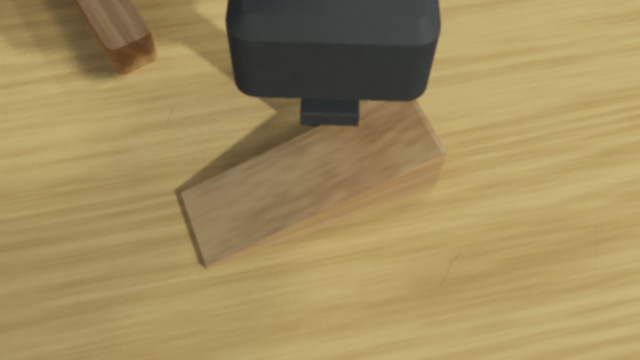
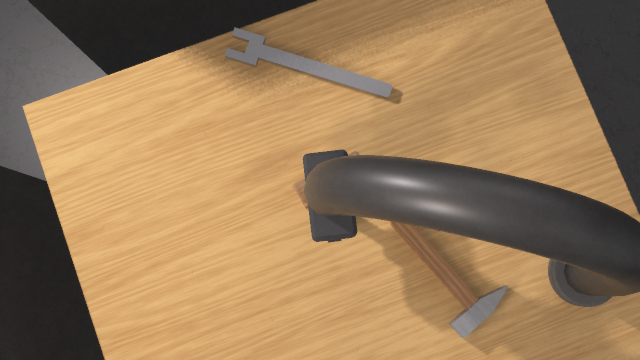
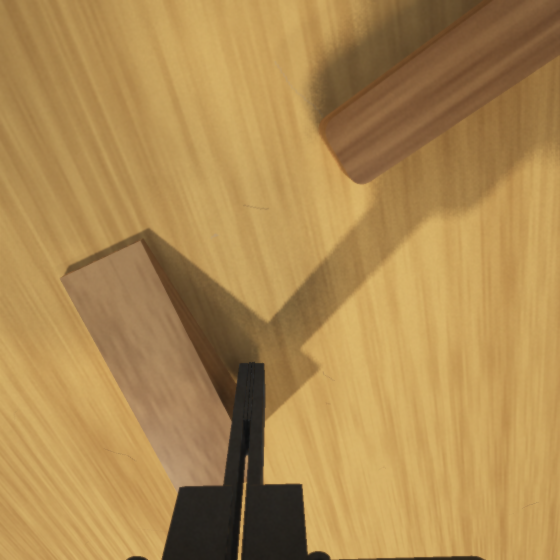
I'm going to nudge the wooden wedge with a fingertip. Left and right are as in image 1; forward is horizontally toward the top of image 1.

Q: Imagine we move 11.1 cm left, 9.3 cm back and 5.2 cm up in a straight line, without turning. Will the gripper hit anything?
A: Yes
